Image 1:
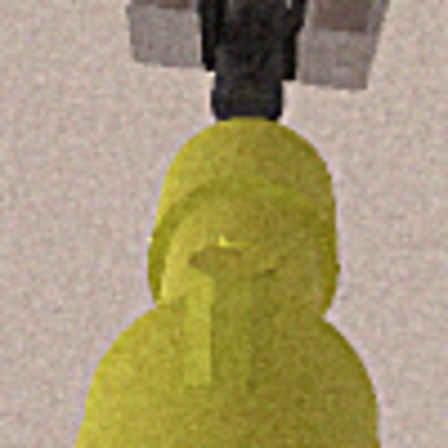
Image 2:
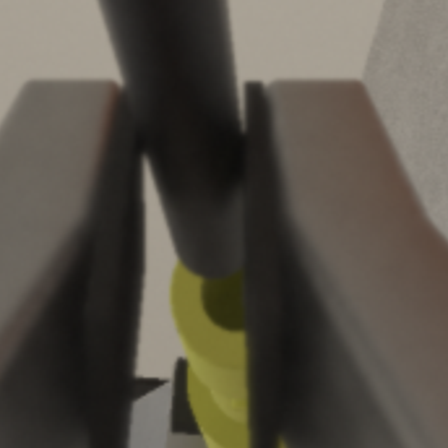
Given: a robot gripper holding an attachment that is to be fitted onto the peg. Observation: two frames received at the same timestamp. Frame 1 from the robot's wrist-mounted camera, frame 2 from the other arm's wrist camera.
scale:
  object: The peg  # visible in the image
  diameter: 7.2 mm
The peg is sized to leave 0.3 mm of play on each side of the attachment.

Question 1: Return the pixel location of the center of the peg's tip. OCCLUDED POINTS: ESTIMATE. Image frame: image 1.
(247, 104)
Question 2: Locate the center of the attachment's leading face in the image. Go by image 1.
(248, 200)
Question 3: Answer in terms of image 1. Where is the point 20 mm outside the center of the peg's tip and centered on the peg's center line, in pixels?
(241, 167)
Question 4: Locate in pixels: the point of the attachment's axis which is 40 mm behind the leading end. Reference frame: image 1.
(233, 404)
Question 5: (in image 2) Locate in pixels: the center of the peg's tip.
(214, 239)
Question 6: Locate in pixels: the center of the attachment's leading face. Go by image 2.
(236, 291)
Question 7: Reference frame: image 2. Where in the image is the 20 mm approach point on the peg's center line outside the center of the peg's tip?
(227, 300)
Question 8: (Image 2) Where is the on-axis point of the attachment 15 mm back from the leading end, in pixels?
(243, 326)
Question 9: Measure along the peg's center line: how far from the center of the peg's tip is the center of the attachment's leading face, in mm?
23 mm
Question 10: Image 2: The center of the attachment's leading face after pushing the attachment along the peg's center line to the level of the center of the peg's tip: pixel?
(223, 219)
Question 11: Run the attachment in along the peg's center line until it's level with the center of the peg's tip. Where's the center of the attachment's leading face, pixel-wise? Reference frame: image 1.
(253, 122)
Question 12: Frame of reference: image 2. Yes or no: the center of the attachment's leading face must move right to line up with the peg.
no
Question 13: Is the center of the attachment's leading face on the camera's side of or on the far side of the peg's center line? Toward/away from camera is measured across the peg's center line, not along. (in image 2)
far side
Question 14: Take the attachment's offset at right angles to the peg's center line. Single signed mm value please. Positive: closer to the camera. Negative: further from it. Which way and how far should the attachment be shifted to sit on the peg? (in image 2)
1
